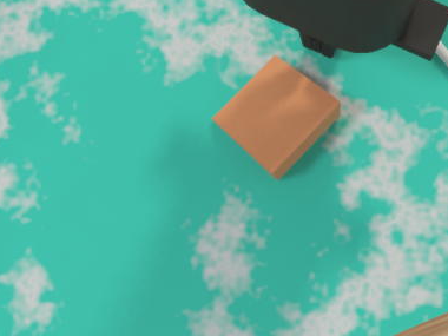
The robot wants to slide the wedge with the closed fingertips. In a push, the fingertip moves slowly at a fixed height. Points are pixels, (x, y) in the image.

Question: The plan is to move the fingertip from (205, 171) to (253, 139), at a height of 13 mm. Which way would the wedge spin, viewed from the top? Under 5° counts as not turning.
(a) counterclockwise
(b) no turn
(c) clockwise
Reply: b

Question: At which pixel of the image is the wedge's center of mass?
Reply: (283, 121)

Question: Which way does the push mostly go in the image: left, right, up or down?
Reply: right
